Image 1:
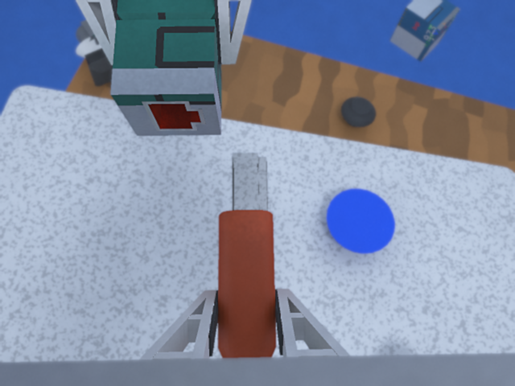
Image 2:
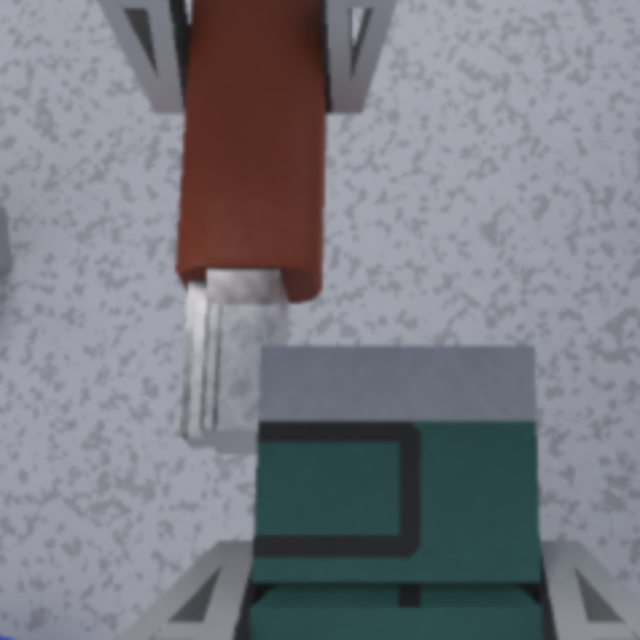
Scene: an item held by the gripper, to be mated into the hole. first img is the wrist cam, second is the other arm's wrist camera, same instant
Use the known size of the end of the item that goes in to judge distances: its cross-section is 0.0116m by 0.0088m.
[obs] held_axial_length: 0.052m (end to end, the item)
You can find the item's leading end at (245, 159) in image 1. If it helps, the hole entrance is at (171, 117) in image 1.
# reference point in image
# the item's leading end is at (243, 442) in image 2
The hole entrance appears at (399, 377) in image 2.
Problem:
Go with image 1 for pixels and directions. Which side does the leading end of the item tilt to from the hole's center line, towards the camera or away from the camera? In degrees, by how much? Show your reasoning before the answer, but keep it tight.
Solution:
Leading end at (245, 159)
30 mm back along its center line: (246, 275)
If it were straight, that would be at (246, 275)
The difference has a component of 0.0 px away from the camera
At about 0.48 px/mm, that's 0.0 / 0.48 = 0.0 mm
Its rear end leans asin(0.0 / 30) = 0° that way
So: 0 degrees
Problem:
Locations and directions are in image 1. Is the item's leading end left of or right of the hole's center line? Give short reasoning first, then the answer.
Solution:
Leading end at (245, 159), hole at (171, 117)
Gap along the axis ≈ 0.2 mm
Pushed straight in, it lands at (245, 159)
Its miss has a component of 73.4 px right
Scale that way ≈ 4.3 px/mm
Offset = 73.4 / 4.3 = 17.1 mm
So: Right
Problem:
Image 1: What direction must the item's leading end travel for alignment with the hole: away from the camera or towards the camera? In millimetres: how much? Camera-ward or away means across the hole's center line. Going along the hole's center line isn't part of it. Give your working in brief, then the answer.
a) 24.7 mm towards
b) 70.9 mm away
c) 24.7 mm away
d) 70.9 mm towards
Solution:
Image 1: leading end at (245, 159), hole at (171, 117)
Image 2: leading end at (243, 442), hole at (399, 377)
Let g be the gap along the axis, d the offset away from image 1's camera, and s the offset to the right in image 1
s ≈ 17.1 mm
In image 1 it looks 9.8 mm out along the axis: 0.91 g + 0.42 d - 0.04 s = 9.8
In image 2 it looks -5.9 mm out along the axis: 0.97 g - 0.23 d - 0.02 s = -5.9
Solving: g = 0.1 mm, d = 24.7 mm
So: a
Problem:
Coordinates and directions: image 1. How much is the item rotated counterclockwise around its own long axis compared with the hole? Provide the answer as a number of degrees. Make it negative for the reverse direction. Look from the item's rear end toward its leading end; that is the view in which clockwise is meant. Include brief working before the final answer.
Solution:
Across its leading end, its midline runs from (228, 160) to (262, 159)
Matched to the hole, that would run from (228, 160) to (262, 159)
So it's rolled about 0°
So: 0
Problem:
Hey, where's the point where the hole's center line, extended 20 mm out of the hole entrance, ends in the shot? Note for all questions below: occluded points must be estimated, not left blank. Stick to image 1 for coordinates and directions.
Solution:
(168, 211)
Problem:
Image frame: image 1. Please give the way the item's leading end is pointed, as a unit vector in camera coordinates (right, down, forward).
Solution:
[-0.02, -0.96, 0.27]
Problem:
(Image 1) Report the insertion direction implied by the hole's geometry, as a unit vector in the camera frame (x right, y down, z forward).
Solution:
[-0.02, -0.96, 0.27]
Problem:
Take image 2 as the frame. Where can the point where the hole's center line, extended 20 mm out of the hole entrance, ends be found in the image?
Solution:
(401, 133)
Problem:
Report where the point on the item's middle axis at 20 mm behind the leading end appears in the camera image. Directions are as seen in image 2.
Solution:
(252, 236)
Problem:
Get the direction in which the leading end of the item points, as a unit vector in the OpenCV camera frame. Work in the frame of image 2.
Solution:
[0.00, 0.93, -0.36]
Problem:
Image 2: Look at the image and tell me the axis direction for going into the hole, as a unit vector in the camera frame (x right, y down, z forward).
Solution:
[0.00, 0.93, -0.36]
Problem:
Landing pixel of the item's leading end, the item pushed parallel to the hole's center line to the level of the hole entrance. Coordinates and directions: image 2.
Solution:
(243, 444)
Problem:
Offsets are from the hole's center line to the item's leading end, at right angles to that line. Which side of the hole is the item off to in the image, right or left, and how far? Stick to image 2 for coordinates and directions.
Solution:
Left, 12.8 mm
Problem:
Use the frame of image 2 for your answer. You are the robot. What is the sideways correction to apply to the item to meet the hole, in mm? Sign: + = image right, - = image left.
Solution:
+12.8 mm
